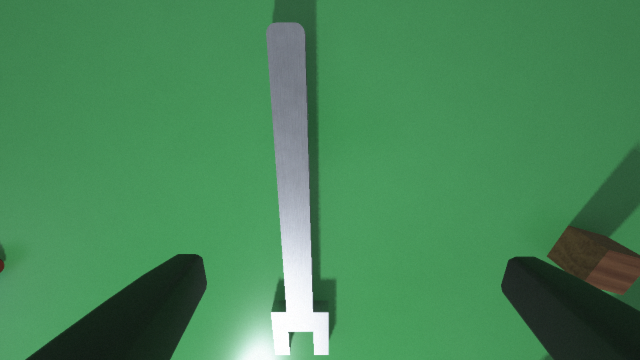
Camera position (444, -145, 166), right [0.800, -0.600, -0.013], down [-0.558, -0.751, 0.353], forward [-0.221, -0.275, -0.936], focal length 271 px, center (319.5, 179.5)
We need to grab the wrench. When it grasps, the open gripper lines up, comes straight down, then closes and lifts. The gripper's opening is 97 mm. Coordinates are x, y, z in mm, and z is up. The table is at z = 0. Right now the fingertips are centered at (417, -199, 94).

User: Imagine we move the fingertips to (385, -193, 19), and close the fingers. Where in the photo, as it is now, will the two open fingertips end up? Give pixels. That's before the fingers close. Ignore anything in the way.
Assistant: (212, 207) and (372, 208)

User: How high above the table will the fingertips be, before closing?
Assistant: 19 mm

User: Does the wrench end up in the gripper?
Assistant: No.

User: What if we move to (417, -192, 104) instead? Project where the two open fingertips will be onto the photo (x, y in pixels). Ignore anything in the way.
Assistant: (175, 279) and (517, 282)

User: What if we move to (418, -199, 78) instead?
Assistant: (223, 241) and (480, 243)

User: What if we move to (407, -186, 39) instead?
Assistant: (218, 193) and (408, 193)

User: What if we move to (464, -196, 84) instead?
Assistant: (314, 173) and (622, 174)
